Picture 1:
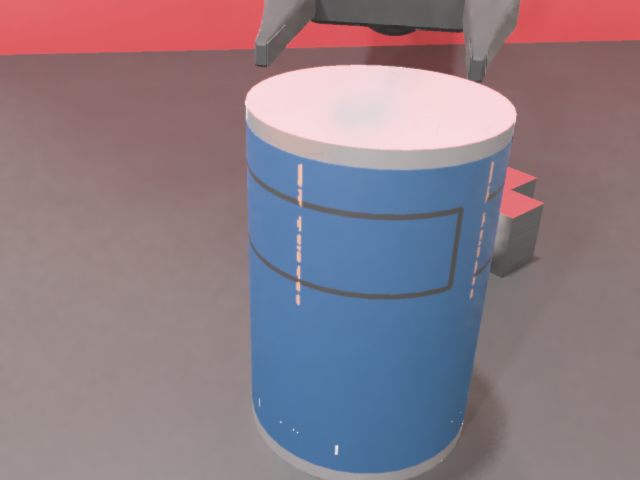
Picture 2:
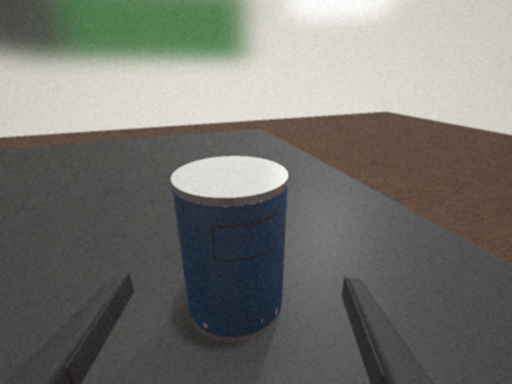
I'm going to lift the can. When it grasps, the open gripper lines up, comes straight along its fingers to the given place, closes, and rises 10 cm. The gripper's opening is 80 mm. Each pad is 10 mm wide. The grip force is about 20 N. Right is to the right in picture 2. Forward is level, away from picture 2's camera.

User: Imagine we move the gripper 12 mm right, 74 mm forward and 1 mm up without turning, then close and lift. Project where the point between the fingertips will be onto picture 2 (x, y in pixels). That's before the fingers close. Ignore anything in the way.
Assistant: [262, 197]

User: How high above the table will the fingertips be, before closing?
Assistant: 98 mm

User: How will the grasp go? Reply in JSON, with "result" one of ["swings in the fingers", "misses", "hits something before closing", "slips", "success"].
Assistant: {"result": "hits something before closing"}
